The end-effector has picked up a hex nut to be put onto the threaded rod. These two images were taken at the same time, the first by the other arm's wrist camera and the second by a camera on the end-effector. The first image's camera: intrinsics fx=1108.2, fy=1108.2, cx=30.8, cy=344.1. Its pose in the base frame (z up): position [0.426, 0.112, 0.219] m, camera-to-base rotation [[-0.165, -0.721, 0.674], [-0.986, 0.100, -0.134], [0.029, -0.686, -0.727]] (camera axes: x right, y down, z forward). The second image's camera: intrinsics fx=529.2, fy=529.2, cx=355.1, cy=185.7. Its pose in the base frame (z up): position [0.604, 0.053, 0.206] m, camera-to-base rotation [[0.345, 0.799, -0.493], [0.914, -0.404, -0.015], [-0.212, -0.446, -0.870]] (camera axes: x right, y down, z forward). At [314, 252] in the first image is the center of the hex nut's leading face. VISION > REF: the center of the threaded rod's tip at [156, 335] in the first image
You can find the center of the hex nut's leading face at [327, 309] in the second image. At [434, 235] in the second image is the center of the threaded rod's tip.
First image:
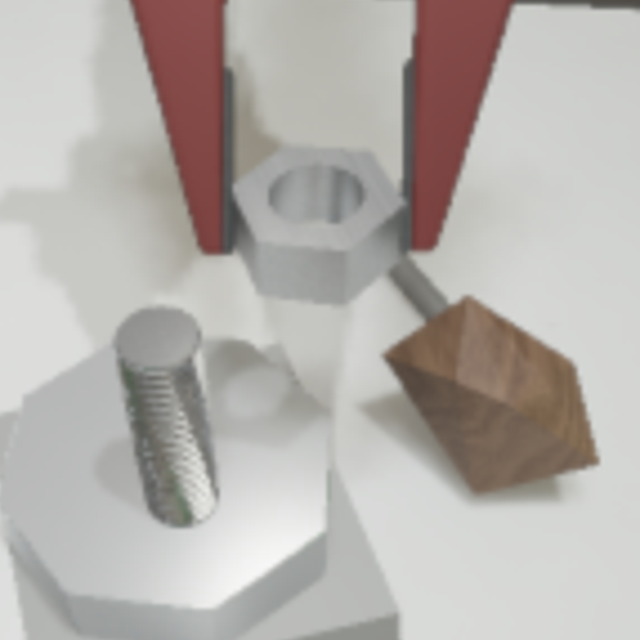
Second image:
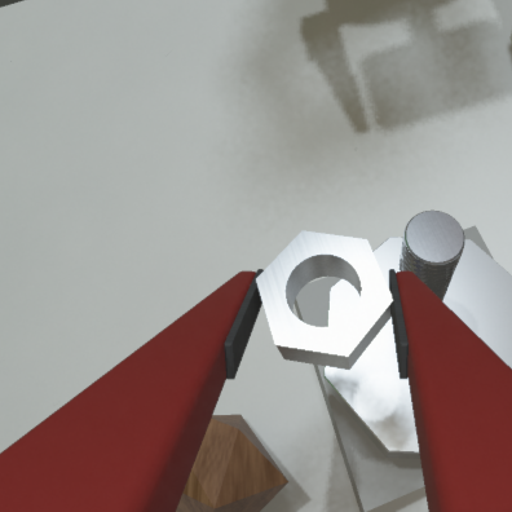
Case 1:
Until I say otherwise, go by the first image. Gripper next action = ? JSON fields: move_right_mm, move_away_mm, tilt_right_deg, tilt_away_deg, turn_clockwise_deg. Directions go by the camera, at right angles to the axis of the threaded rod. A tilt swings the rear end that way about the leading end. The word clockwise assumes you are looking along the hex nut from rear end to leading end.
{"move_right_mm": -28.7, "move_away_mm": -16.3, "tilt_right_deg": -1, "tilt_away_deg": -1, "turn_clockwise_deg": 0}
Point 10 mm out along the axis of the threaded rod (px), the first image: [150, 297]
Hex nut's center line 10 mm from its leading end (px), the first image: [315, 210]
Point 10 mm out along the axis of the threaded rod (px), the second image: [439, 217]
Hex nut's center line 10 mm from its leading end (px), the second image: [324, 295]
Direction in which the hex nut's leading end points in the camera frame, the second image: [0.02, 0.51, 0.86]
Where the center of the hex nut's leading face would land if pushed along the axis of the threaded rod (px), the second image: [327, 310]
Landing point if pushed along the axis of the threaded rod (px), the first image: [314, 256]
